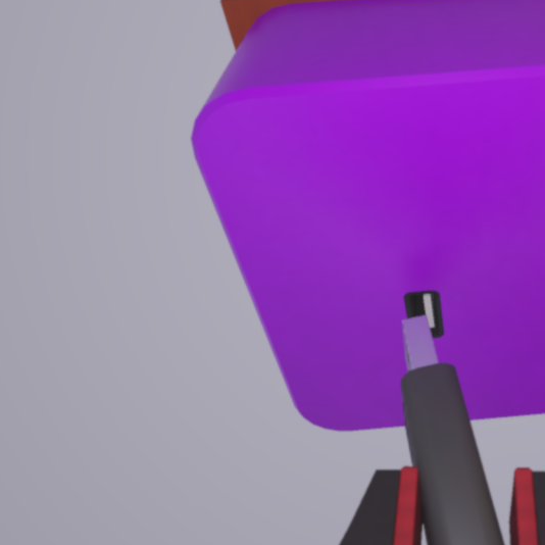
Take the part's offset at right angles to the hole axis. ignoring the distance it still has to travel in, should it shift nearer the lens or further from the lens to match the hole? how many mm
further from the lens, 4.2 mm
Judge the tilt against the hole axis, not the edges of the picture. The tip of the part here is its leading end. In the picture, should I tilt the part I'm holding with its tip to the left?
No
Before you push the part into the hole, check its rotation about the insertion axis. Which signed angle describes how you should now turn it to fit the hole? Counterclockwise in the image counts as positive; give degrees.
+3°
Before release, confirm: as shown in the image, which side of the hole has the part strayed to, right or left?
Left
